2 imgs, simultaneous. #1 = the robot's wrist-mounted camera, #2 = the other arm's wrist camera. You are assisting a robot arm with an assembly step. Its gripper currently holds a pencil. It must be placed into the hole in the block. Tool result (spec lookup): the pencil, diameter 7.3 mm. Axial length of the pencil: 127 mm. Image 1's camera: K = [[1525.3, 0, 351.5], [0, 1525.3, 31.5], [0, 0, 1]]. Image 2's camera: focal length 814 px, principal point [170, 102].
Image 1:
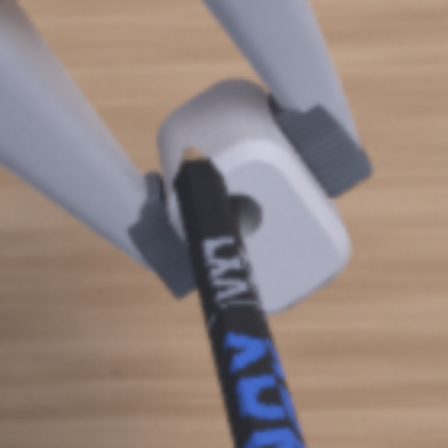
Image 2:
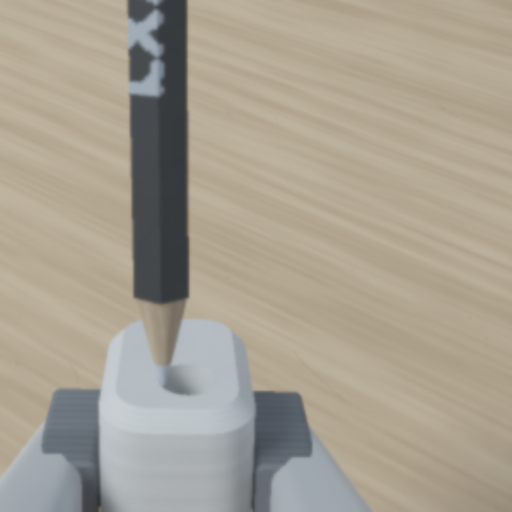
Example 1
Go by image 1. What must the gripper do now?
Move the pencil 4.5 mm right and 20.1 mm away from the camera. Then push it straight in.
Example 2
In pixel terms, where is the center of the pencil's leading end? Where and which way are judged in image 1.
[188, 144]
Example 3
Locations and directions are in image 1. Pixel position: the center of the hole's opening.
[236, 217]
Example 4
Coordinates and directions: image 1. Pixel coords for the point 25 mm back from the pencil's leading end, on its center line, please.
[209, 223]
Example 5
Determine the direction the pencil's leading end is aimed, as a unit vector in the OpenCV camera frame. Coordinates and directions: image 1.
[-0.21, -0.36, 0.91]
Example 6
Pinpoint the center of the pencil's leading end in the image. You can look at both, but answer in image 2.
[163, 383]
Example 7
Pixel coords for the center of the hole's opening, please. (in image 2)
[187, 379]
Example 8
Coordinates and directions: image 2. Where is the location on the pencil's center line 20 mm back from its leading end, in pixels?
[160, 221]
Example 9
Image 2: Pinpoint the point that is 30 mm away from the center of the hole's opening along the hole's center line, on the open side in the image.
[190, 179]
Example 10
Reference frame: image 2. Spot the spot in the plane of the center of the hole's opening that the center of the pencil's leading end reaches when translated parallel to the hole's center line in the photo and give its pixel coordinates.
[162, 469]
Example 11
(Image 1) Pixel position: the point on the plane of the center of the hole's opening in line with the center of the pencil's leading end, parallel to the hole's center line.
[181, 112]
